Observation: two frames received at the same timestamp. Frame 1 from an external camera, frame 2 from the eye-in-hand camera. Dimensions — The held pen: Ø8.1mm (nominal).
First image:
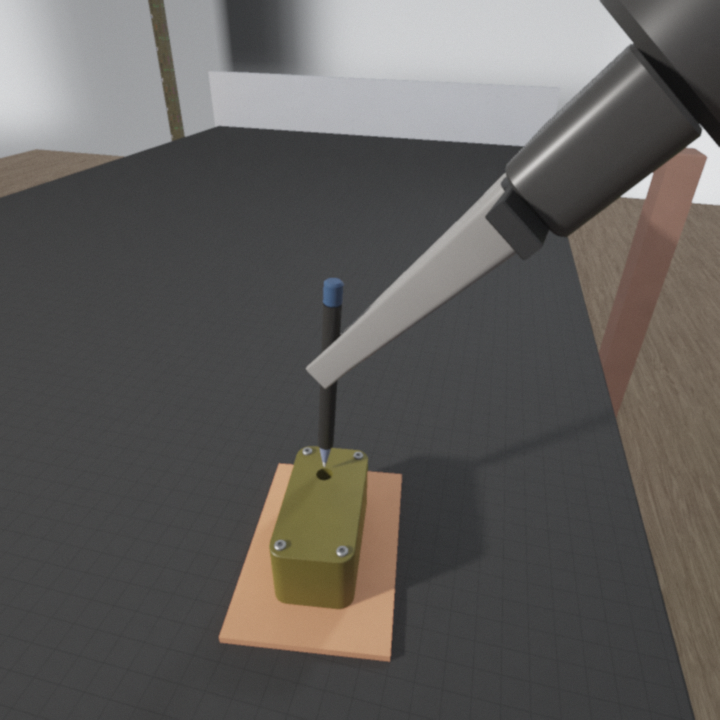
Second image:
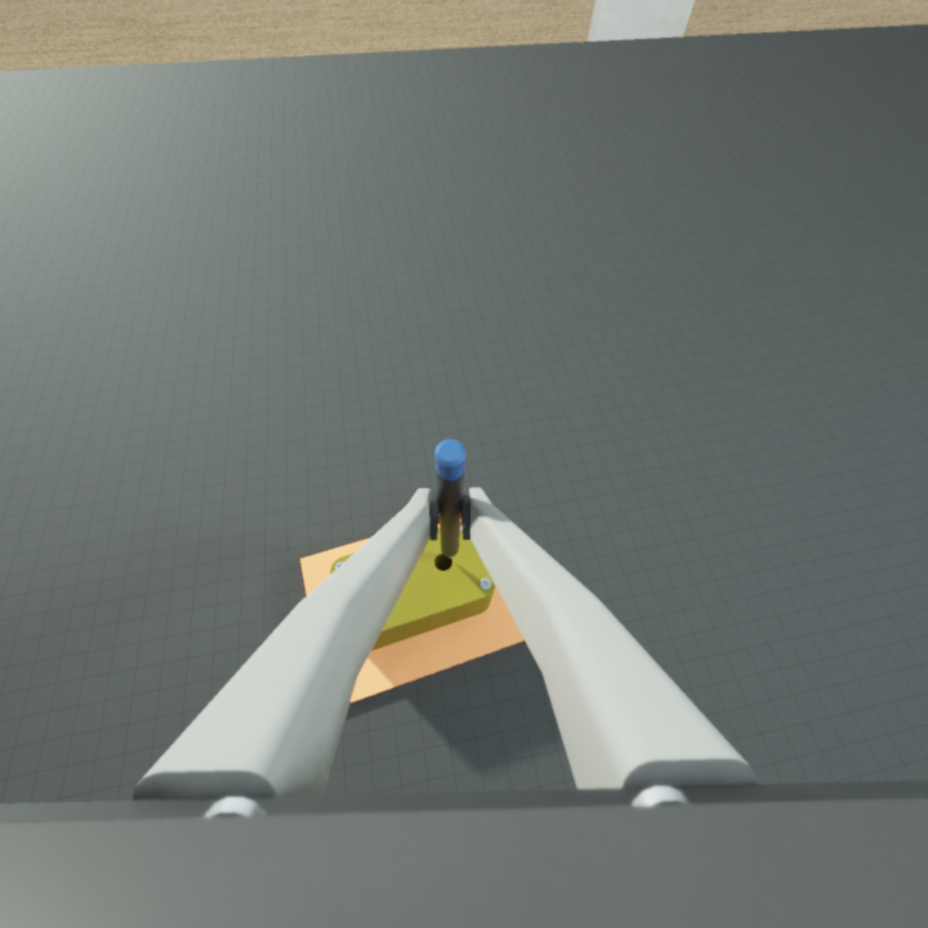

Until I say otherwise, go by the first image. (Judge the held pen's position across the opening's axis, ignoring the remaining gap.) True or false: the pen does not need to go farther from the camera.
True
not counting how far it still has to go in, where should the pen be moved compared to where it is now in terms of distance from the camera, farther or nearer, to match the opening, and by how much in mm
nearer, 3.2 mm
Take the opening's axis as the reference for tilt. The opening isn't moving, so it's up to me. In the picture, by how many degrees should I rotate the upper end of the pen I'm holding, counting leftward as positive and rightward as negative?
3.3°
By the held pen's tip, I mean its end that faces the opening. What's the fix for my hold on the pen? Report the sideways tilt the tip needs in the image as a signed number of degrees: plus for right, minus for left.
3.3°
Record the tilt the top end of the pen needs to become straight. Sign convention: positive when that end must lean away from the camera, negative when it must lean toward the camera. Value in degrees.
1.6°
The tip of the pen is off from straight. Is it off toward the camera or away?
away
